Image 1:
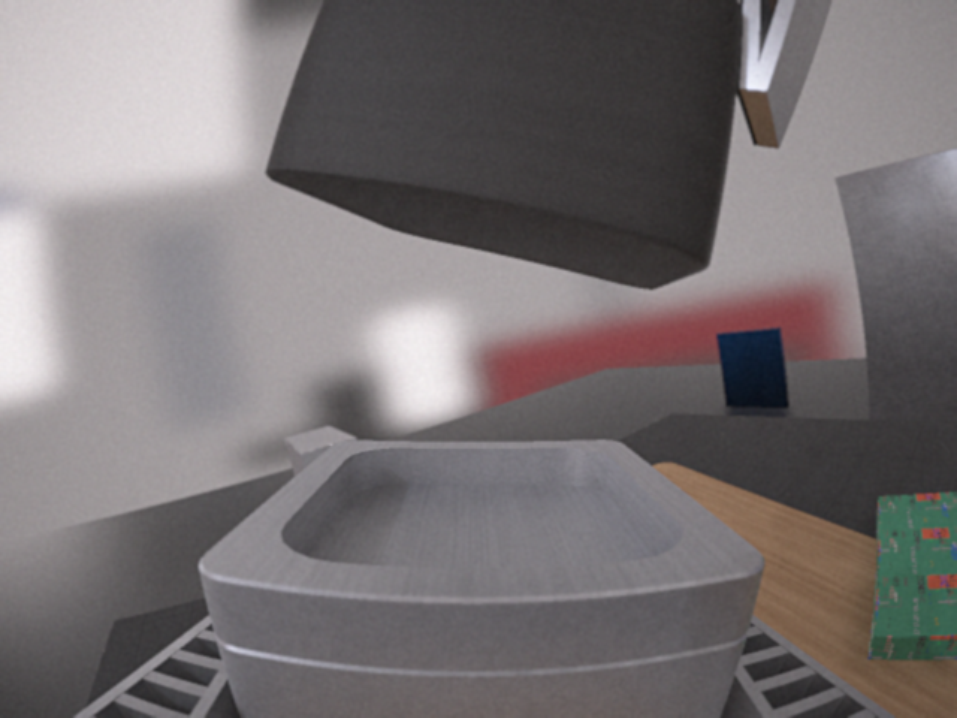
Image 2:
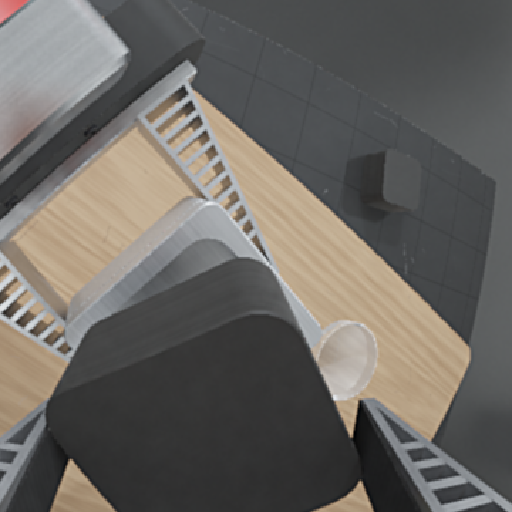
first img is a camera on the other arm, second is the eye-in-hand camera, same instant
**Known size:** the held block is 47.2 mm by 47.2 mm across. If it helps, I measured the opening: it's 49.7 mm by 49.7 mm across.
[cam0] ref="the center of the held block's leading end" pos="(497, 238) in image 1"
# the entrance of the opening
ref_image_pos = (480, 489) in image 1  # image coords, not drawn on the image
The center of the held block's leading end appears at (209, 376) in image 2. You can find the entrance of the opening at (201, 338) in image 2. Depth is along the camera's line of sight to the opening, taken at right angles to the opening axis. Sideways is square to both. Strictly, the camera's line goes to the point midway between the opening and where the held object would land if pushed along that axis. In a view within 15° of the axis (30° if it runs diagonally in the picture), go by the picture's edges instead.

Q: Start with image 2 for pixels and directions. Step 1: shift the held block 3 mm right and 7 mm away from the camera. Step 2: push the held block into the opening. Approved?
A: No. Swing the held block's rear end 14° right, pivoting on its leading end. Twist it 13° counterclockwise, as seen from its rear end. Then make that move, and slide it straight in.
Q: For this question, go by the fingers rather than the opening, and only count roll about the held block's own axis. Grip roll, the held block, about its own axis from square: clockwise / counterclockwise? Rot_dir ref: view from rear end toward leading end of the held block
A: counterclockwise
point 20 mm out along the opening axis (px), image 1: (481, 357)
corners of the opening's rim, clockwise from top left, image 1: (357, 447), (599, 446), (708, 551), (256, 554)
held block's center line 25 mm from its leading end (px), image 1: (538, 70)
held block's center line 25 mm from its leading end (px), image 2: (210, 446)
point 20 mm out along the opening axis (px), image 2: (218, 364)
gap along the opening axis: 36 mm
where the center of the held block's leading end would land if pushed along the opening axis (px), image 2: (181, 326)
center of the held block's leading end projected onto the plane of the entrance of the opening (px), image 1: (495, 507)
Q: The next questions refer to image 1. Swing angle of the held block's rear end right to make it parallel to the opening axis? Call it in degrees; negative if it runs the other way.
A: -14
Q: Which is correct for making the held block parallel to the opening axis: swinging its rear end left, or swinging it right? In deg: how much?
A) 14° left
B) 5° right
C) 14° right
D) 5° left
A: A
